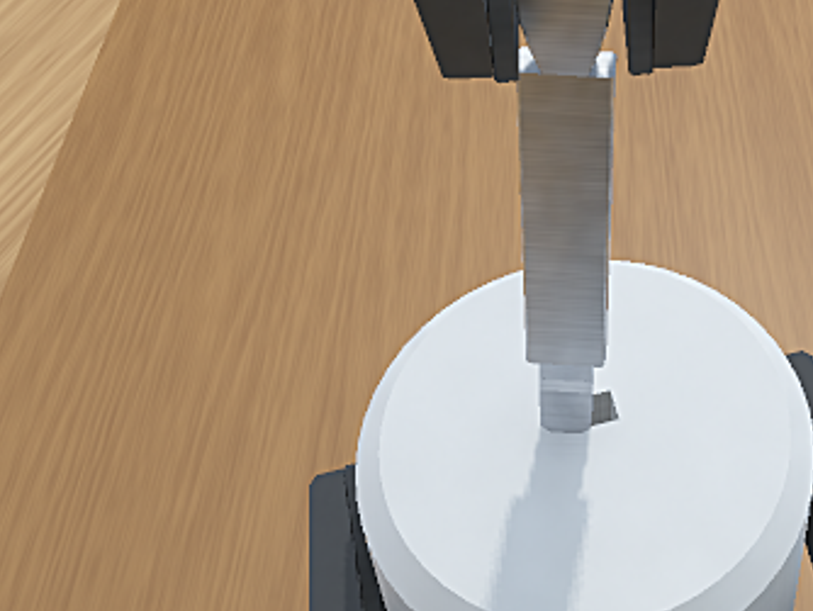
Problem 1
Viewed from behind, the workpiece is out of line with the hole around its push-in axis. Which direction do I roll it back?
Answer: Counterclockwise
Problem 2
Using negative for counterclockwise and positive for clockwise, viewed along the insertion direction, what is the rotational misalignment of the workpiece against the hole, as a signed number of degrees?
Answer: +19°
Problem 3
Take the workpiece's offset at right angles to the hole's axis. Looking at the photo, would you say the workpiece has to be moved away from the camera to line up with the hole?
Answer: Yes
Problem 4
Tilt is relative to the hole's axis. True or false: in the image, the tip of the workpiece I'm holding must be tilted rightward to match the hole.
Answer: True
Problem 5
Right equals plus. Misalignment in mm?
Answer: -2.0 mm
